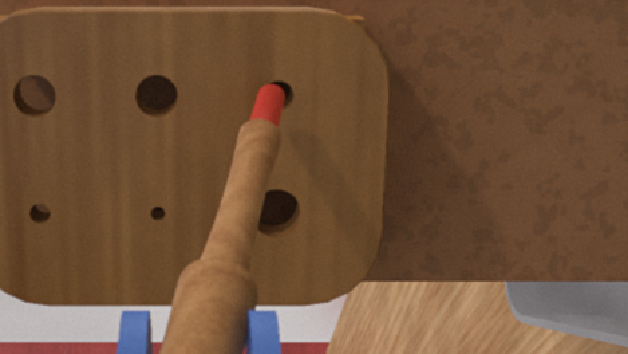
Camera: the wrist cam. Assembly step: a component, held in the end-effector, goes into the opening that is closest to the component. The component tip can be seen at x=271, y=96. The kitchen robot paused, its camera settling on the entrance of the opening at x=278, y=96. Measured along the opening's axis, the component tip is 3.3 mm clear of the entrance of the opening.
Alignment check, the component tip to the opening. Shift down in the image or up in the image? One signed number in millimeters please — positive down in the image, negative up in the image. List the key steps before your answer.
Tip at x=271, y=96, opening at x=278, y=96
Gap along the axis ≈ 3.3 mm
Pushed straight in, it lands at x=270, y=93
Its miss has a component of 3.1 px up in the image
Scale that way ≈ 6.21 px/mm
Offset = 3.1 / 6.21 = 0.5 mm
So: 0.5

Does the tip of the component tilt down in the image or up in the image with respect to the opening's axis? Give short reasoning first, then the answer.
Tip at x=271, y=96
50 mm back along its center line: x=222, y=275
If it were straight, that would be at x=304, y=173
The difference has a component of 108.6 px down in the image
At about 8.64 px/mm, that's 108.6 / 8.64 = 12.6 mm
Its rear end leans asin(12.6 / 50) = 15° that way, so its tip points up in the image
So: up

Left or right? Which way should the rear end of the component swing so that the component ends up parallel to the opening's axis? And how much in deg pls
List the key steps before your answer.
Tip at x=271, y=96
50 mm back along its center line: x=222, y=275
If it were straight, that would be at x=304, y=173
The difference has a component of 78.8 px left
At about 9.02 px/mm, that's 78.8 / 9.02 = 8.7 mm
Its rear end leans asin(8.7 / 50) = 10° that way, so its tip points right
So: 10 degrees right
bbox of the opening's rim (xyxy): [263, 81, 293, 110]
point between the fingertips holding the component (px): x=199, y=319
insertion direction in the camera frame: [0.00, -0.27, 0.96]
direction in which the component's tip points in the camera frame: [0.17, -0.50, 0.85]
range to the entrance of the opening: 15.9 cm
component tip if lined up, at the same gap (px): x=280, y=99
